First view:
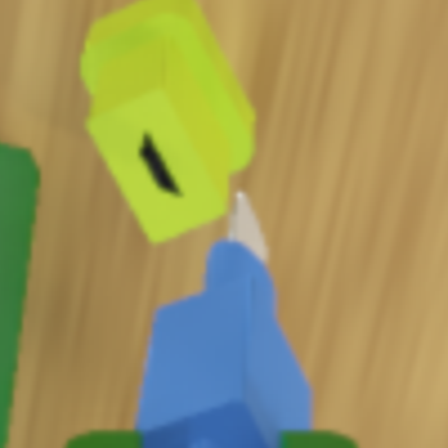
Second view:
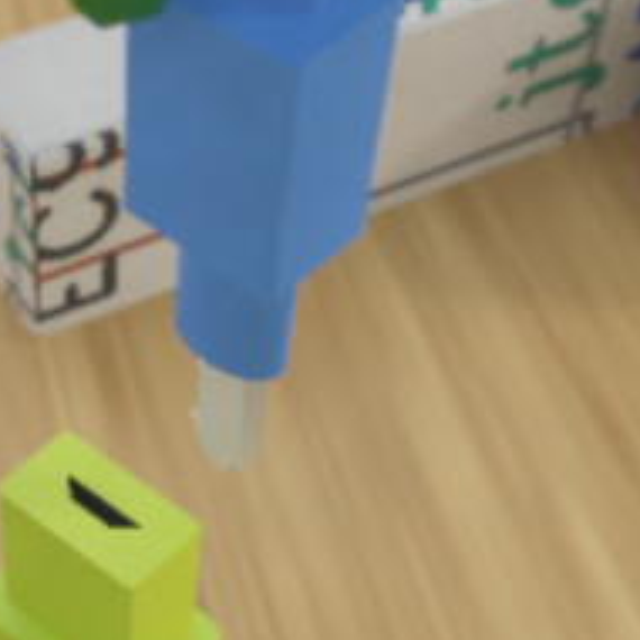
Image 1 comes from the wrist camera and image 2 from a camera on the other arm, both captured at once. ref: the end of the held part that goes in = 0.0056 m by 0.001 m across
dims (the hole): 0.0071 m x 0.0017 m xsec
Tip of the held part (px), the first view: (248, 207)
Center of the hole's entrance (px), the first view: (157, 167)
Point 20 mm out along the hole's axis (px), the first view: (139, 274)
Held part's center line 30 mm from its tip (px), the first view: (229, 407)
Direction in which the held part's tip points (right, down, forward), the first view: [0.06, -0.41, 0.91]
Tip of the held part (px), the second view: (218, 463)
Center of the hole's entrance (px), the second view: (97, 506)
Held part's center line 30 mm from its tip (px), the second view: (249, 120)
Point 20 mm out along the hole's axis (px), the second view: (98, 300)
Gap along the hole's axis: 3.5 mm
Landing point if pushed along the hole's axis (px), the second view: (215, 496)
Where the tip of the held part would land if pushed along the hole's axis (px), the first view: (249, 190)
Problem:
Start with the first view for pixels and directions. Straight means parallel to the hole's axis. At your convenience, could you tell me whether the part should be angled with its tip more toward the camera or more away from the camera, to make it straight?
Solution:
Away
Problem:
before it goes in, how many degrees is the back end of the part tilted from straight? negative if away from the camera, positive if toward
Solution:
-2.4°
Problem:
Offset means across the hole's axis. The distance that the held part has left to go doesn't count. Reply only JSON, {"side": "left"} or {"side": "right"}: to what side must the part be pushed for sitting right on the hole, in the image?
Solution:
{"side": "left"}
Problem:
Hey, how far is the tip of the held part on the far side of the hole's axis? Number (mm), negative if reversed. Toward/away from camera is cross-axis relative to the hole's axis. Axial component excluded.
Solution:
1.2
